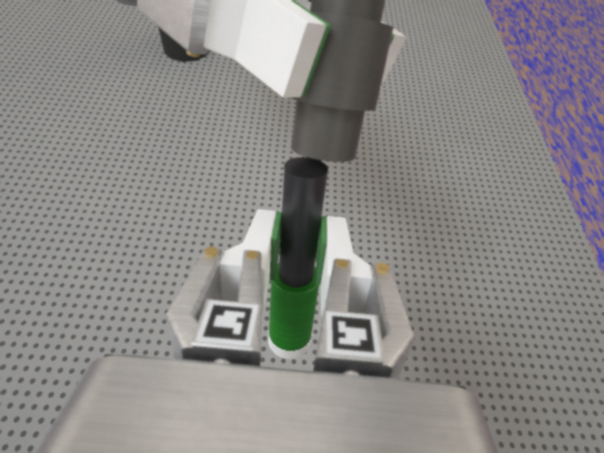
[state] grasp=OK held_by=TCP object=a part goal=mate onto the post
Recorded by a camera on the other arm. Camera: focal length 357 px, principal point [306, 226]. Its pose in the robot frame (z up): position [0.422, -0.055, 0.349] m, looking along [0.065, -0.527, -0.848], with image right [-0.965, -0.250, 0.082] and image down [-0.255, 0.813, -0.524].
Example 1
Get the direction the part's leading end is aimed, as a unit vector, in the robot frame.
[-0.06, 0.53, -0.84]
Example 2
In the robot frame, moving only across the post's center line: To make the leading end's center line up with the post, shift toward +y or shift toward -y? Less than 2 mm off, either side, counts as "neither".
+y
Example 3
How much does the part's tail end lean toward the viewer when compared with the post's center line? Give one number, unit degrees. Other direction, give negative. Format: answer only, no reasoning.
-12.0
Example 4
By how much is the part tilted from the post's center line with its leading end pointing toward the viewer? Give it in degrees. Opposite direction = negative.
12.0
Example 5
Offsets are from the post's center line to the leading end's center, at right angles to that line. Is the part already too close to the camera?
No
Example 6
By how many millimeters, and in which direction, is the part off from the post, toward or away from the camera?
4.2 mm away from the camera
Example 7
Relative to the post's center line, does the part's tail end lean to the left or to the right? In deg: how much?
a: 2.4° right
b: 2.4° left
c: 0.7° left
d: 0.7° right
a
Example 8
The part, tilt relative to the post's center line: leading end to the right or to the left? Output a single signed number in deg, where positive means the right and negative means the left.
-2.4
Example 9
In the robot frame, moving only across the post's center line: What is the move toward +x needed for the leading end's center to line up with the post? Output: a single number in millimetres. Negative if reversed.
5.6
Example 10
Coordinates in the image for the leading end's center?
[323, 152]
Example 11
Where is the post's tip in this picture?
[306, 167]
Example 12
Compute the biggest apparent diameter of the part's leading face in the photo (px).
65
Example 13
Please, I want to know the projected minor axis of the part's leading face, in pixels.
15
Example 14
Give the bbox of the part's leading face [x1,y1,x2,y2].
[290, 143, 355, 162]
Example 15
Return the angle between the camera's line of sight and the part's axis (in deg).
76.7
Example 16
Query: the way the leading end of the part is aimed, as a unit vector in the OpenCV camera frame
[-0.14, 0.89, 0.43]
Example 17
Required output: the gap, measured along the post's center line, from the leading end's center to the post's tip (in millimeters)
5.4
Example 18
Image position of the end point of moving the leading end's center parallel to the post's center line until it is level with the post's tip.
[321, 164]
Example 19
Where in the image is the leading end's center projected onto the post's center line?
[307, 155]
